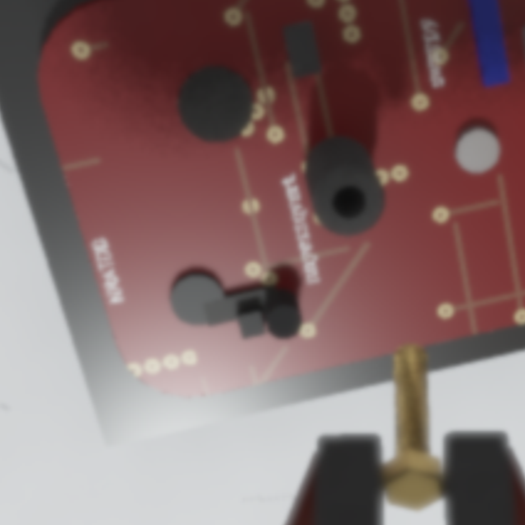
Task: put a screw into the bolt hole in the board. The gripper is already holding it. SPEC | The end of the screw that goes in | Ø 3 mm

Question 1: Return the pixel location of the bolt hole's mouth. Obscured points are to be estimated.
(349, 202)

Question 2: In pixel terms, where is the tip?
(410, 355)

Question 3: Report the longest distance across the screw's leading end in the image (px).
34 px

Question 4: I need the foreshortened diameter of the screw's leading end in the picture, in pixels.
25 px

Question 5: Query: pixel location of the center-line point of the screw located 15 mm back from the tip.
(413, 480)

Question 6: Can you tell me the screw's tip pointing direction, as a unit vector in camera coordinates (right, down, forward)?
[0.00, -0.67, 0.74]

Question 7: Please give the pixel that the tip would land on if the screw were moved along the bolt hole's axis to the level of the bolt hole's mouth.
(387, 290)

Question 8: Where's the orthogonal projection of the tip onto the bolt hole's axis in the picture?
(368, 259)

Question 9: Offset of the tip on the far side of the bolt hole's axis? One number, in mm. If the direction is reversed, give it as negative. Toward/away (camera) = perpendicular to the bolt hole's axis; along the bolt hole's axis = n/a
10.0

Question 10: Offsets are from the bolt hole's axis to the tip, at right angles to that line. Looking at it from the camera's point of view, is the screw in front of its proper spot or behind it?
behind

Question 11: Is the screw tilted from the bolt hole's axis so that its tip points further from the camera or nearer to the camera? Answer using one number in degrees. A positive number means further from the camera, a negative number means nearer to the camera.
-14.9

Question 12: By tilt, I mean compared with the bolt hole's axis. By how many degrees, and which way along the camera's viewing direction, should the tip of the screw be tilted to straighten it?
14.9° away from the camera

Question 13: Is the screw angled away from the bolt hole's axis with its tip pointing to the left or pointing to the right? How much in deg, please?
right, 12.0°

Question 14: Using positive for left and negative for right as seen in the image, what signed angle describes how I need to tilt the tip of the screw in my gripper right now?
12.0°
